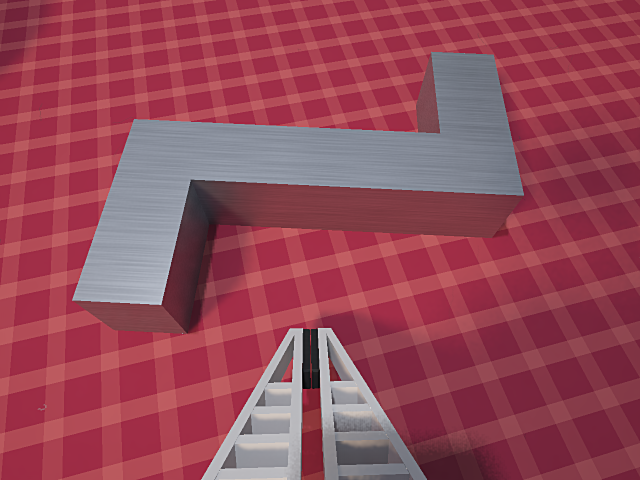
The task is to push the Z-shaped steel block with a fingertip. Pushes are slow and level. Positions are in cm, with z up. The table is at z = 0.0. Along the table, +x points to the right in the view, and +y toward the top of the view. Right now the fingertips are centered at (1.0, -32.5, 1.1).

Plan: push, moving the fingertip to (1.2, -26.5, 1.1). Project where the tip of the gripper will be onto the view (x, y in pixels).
(317, 173)

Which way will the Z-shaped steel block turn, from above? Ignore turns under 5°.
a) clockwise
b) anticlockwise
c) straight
c

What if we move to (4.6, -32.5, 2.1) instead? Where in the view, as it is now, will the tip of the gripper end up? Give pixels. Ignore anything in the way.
(437, 327)
